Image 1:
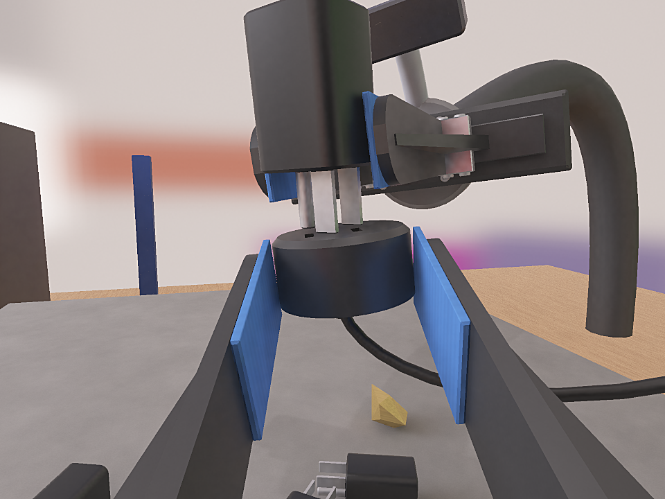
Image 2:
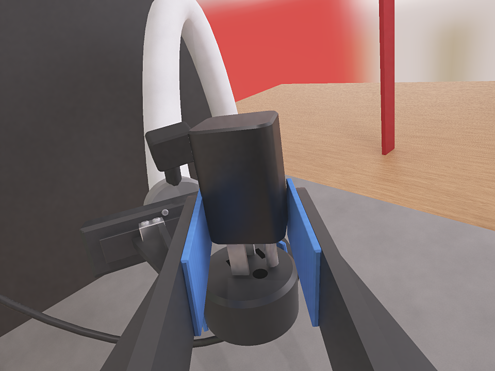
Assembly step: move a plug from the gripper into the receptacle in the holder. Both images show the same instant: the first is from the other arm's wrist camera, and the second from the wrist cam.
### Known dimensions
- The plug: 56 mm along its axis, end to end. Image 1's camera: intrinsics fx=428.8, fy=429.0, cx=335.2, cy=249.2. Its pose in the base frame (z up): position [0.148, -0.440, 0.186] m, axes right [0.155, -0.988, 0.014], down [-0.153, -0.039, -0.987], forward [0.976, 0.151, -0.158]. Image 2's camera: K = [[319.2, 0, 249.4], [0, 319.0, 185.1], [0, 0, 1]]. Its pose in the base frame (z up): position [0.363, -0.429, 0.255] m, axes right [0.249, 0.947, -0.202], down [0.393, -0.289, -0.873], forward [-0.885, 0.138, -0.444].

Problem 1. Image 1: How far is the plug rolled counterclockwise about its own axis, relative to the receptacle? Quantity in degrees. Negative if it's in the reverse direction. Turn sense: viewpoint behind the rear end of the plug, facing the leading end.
51
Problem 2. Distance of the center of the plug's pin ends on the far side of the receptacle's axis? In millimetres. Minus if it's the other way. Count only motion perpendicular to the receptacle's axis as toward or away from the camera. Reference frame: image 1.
1
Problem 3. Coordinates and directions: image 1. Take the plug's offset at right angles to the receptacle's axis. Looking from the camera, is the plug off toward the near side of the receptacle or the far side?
Far side
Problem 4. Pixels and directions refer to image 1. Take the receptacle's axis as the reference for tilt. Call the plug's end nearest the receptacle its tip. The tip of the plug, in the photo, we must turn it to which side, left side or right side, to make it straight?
right
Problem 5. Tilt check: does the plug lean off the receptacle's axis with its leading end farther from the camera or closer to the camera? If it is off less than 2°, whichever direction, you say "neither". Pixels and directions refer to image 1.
farther
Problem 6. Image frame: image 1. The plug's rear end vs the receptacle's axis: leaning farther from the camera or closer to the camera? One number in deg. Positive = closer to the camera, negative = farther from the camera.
3
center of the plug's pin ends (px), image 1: (325, 228)
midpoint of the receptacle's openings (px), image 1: (331, 230)
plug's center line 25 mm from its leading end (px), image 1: (317, 137)
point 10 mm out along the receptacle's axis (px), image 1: (327, 194)
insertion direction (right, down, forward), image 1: [0.11, 0.98, 0.16]
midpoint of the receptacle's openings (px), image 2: (252, 265)
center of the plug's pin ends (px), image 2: (257, 264)
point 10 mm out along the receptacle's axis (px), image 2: (250, 243)
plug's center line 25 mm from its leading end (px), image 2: (248, 206)
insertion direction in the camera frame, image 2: [0.09, 0.91, 0.40]
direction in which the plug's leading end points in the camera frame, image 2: [0.14, 0.92, 0.37]
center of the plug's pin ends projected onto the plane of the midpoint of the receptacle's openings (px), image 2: (257, 265)
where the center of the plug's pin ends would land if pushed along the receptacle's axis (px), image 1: (325, 230)
